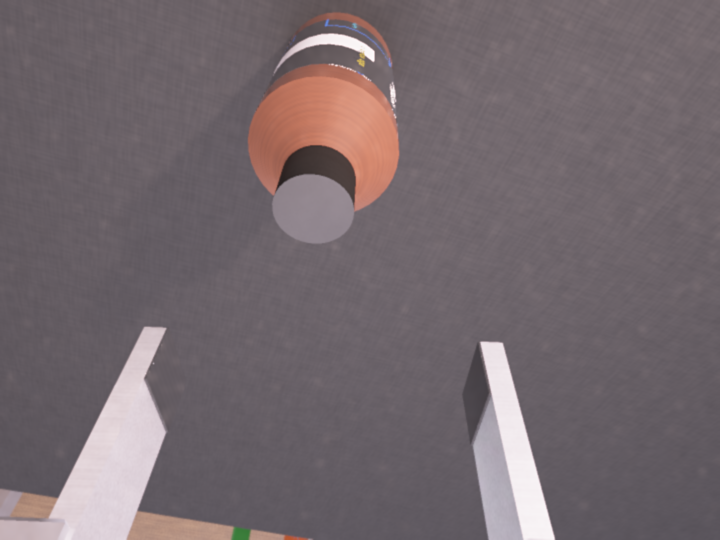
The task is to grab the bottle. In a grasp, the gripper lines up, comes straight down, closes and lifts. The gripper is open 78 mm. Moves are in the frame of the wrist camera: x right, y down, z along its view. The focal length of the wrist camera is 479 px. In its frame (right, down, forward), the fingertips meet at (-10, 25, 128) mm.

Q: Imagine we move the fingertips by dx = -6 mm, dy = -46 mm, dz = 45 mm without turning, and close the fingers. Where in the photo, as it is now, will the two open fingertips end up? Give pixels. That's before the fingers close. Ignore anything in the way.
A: (209, 206) and (424, 216)

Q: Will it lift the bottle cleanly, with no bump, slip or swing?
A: Yes
